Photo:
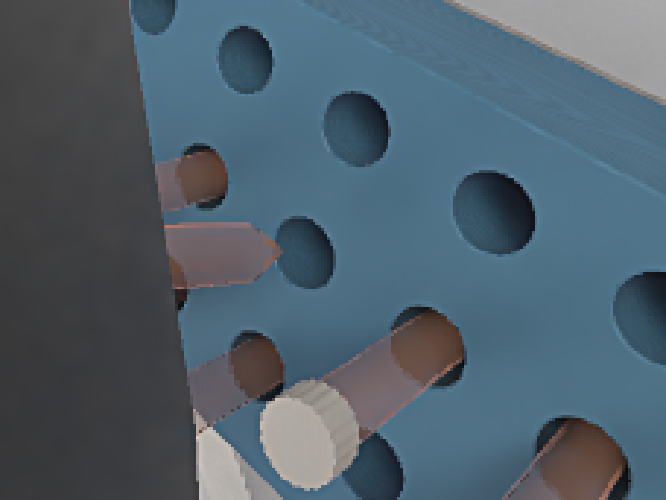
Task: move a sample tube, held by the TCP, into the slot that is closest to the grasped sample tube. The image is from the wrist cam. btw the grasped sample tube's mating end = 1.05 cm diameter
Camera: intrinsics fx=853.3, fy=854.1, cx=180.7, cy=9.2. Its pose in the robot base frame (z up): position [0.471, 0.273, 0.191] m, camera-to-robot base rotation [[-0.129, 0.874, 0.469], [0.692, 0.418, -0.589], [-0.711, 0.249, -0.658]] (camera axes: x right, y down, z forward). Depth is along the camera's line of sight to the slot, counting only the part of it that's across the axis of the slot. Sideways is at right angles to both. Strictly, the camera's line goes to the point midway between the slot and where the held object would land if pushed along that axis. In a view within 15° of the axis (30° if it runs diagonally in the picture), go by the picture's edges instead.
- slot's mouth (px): (302, 253)
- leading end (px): (276, 250)
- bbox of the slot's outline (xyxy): [273, 217, 333, 290]
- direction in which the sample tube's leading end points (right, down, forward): [0.70, 0.16, 0.70]
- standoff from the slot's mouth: 11 mm
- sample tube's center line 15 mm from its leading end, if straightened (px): (227, 271)
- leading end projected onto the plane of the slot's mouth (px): (308, 237)

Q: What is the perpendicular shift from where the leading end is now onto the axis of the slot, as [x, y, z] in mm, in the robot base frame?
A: [3.7, 0.1, 1.0]

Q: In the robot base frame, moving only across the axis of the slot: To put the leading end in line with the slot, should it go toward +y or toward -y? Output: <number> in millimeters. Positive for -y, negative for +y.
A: 0

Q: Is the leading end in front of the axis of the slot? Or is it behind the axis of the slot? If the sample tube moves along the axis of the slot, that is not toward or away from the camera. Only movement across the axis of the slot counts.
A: in front

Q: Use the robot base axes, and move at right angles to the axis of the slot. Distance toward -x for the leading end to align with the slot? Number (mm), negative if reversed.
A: -4

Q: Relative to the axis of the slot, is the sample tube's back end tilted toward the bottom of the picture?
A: no

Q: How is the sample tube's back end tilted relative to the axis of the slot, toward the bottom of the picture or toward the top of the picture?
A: up

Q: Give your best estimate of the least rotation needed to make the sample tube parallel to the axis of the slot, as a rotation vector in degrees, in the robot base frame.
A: [-8, 8, -2]

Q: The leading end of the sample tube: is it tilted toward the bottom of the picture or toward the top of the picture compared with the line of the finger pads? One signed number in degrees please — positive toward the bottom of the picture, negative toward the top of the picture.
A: 9
